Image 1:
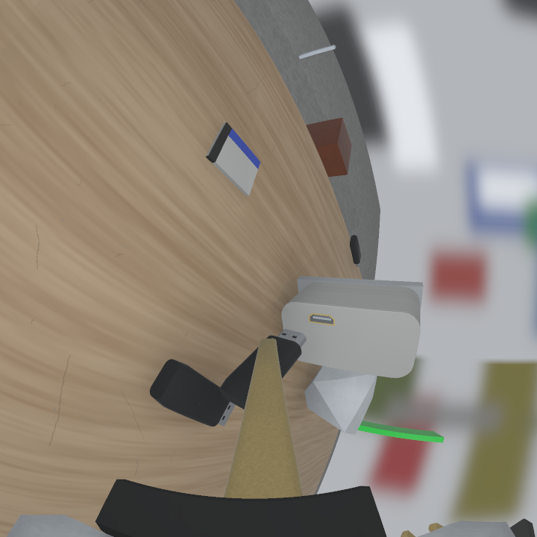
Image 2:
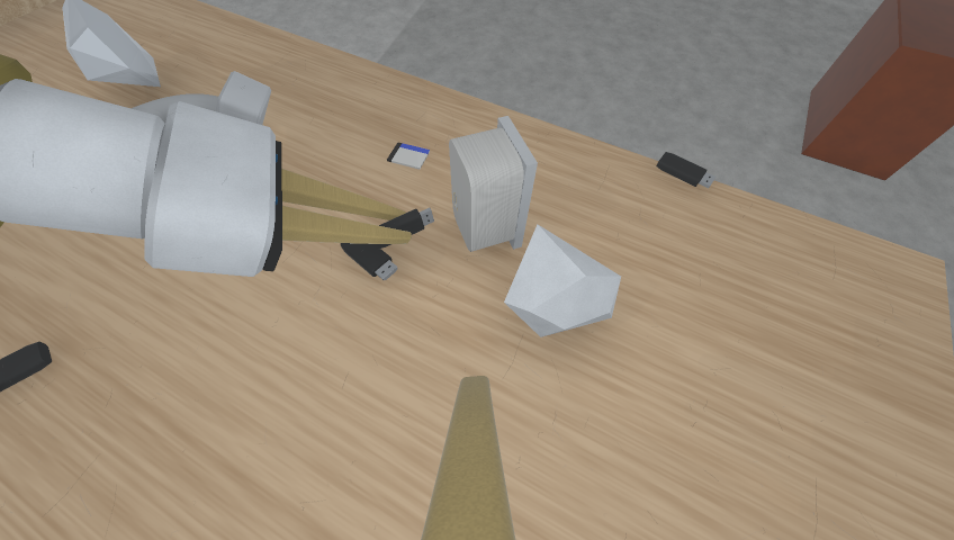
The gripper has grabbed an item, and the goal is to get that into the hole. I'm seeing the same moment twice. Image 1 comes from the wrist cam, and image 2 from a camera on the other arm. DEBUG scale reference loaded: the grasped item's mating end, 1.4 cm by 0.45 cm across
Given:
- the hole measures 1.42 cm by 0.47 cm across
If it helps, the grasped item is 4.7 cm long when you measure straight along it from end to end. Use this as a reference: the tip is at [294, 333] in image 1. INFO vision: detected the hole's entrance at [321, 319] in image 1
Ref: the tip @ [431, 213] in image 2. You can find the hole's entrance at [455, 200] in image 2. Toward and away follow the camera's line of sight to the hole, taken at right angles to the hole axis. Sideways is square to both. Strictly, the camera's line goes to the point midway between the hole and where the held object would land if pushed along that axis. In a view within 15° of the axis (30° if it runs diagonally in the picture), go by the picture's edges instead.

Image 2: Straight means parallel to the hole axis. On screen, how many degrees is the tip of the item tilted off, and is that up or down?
9°, up

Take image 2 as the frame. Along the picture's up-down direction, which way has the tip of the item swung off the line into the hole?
Upward

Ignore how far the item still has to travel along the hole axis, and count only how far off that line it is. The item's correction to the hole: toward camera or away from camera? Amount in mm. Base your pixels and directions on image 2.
Toward camera, 5.9 mm.

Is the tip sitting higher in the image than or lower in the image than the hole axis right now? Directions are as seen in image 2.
Lower

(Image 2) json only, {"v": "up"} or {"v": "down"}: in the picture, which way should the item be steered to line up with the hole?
{"v": "up"}

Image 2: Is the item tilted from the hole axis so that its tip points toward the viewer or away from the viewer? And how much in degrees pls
1 degree away

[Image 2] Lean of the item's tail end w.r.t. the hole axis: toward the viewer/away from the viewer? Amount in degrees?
1 degree toward
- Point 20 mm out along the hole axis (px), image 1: [306, 337]
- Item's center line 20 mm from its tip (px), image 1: [272, 359]
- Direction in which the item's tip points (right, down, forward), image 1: [0.58, -0.42, 0.70]
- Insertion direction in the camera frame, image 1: [0.53, -0.30, 0.79]
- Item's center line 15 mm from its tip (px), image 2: [413, 222]
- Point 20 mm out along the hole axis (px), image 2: [429, 207]
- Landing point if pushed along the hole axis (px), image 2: [455, 207]
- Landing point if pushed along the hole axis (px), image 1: [309, 317]
